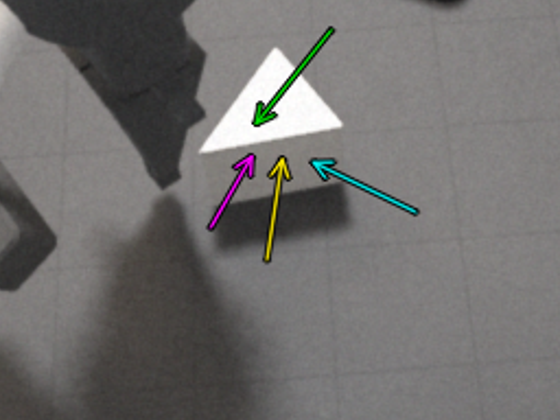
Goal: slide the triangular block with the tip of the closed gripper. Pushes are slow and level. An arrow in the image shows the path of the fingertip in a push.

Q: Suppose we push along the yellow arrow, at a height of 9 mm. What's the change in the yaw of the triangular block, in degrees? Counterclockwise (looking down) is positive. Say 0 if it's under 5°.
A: 0
